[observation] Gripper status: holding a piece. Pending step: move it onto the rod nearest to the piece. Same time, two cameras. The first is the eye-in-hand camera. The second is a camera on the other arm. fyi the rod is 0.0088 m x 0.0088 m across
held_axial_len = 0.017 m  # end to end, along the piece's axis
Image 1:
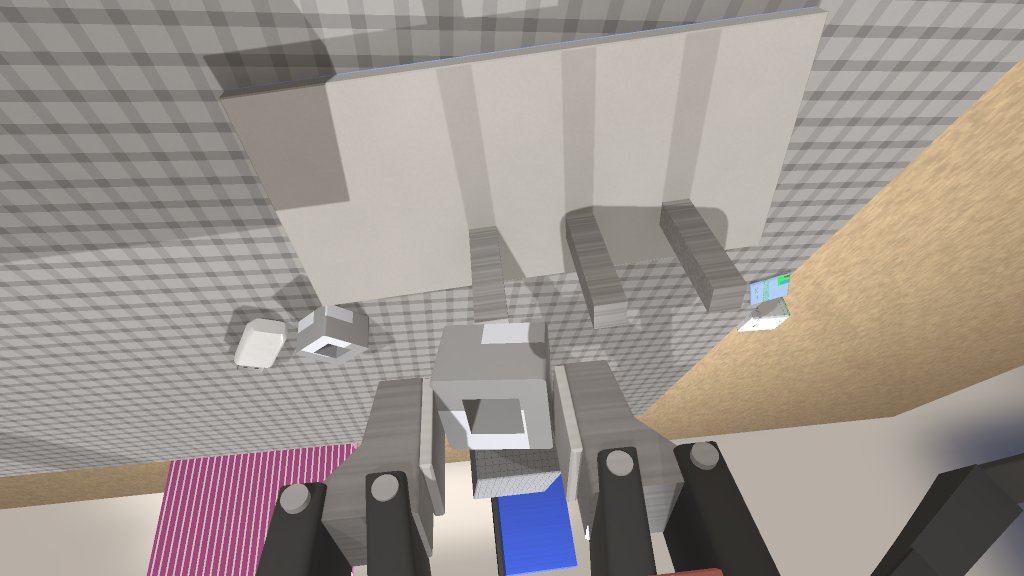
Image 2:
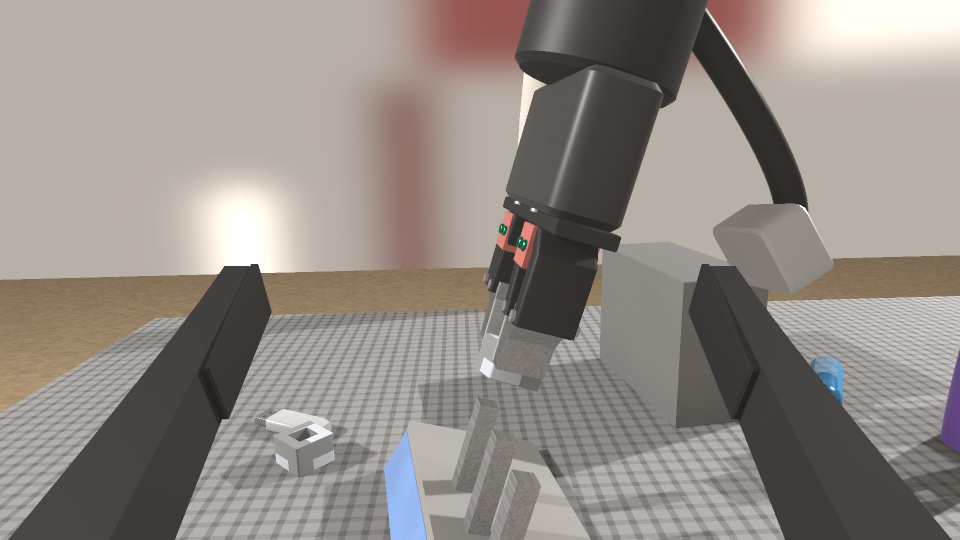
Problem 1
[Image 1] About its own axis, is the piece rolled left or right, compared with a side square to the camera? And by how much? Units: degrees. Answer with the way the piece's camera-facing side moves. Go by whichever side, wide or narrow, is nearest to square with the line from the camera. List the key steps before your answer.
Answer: Across its leading end, its midline runs from (452, 360) to (550, 358)
Square to the camera, that would run from (451, 353) to (550, 365)
So it's rolled about 12° left
Answer: 12 degrees left
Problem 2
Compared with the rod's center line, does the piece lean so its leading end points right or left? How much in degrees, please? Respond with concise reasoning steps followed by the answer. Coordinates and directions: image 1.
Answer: Leading end at (501, 359)
10 mm back along its center line: (497, 392)
If it were straight, that would be at (504, 393)
The difference has a component of 7.4 px left
At about 4.44 px/mm, that's 7.4 / 4.44 = 1.7 mm
Its tail end leans asin(1.7 / 10) = 10° that way, so its leading end points right
Answer: 10 degrees right
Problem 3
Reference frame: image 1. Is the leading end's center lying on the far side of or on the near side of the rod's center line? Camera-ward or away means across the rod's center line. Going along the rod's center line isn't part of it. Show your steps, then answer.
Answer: Image 1: leading end at (501, 359), rod at (493, 332)
Image 2: leading end at (505, 379), rod at (488, 402)
Let g be the gap along the axis, d the offset away from image 1's camera, and s the offset to the right in image 1
s ≈ 1.2 mm
In image 1 it looks 6.7 mm out along the axis: 0.73 g + 0.68 d = 6.7
In image 2 it looks 12.3 mm out along the axis: 0.94 g - 0.1 d - 0.33 s = 12.3
Solving: g = 13.1 mm, d = -4.2 mm
Answer: near side
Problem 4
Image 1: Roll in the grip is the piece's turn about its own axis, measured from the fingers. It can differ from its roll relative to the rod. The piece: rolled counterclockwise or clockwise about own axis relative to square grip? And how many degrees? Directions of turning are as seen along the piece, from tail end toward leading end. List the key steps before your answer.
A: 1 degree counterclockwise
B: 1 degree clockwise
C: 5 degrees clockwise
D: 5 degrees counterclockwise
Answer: Across its leading end, its midline runs from (452, 360) to (550, 358)
Square in the fingers, that would run from (452, 357) to (550, 360)
So it's rolled about 5° counterclockwise
Answer: D
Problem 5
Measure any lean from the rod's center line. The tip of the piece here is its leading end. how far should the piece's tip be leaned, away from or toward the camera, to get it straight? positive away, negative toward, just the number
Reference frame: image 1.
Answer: -4°
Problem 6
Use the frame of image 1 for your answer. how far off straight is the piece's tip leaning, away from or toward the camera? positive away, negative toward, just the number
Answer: +4°
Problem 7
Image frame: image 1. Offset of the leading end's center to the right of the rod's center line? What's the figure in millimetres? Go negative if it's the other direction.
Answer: 1.2
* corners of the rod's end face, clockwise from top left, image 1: (474, 322), (508, 318), (511, 340), (479, 345)
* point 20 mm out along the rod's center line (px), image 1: (499, 393)
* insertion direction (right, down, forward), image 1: [-0.09, -0.67, 0.74]
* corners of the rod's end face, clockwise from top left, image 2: (476, 397), (494, 400), (499, 408), (480, 405)
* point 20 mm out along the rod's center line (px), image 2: (500, 361)
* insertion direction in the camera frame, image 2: [-0.28, 0.95, 0.15]
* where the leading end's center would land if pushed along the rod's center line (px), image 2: (497, 405)
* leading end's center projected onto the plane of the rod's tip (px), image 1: (496, 320)
